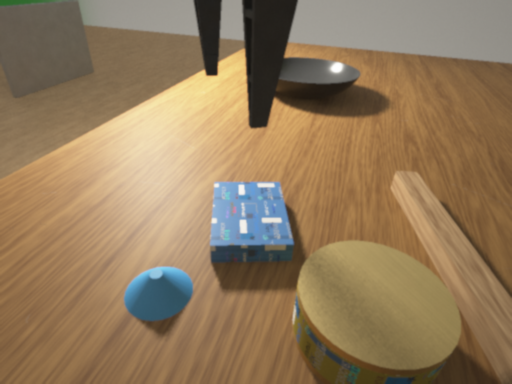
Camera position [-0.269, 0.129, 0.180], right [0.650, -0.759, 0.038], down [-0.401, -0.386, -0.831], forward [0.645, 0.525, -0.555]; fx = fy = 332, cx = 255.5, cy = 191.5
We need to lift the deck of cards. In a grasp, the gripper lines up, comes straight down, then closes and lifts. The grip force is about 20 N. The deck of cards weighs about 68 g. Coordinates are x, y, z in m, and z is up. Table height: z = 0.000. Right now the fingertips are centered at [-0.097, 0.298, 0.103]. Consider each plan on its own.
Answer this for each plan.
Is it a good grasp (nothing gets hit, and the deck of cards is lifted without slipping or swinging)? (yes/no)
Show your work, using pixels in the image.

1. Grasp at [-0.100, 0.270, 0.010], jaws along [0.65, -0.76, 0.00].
Open fingertips: [186, 213] and [318, 217]
Their height above the table: 0.010 m
Way in: clear.
The fingers overlap it by 0.007 m from their tips.
Width at the pads: 0.060 m
Once gripped, the pads press on it head-on.
Weight: about 68 g
Center of mass: [249, 217], 0.001 m horizontally from the middle of where it's gripped
The pads can hold that.
Answer: yes

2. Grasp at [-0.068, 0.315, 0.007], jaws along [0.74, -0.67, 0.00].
Open fingertips: [181, 185] and [294, 180]
Their height above the table: 0.007 m
Way in: clear.
Between the pads: nothing. They close 0.007 m to the side of it.
Answer: no

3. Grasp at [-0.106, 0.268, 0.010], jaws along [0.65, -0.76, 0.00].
Open fingertips: [182, 216] and [316, 220]
Their height above the table: 0.010 m
Way in: clear.
The fingers overlap it by 0.007 m from their tips.
Width at the pads: 0.060 m
Once gripped, the pads press on it head-on.
Weight: about 68 g
Center of mass: [249, 217], 0.004 m horizontally from the middle of where it's gripped
The pads can hold that.
Answer: yes

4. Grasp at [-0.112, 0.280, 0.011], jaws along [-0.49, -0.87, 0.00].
Open fingertips: [217, 181] and [256, 261]
Their height above the table: 0.011 m
Way in: clear.
The fingers overlap it by 0.006 m from their tips.
Width at the pads: 0.090 m
Once gripped, the pads press on it about 10° from head-on.
Weight: about 68 g
Center of mass: [249, 217], 0.014 m horizontally from the middle of where it's gripped
The pads can hold that.
Answer: yes

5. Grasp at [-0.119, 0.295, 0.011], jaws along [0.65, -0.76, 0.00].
Open fingertips: [148, 209] and [280, 214]
Their height above the table: 0.011 m
Way in: a finger hits the deck of cards at [281, 205].
Answer: no

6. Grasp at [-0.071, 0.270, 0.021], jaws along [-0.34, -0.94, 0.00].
Open fingertips: [245, 162] and [313, 226]
Their height above the table: 0.021 m
Way in: clear.
Between the pads: nothing. They close 0.004 m short of it.
Answer: no
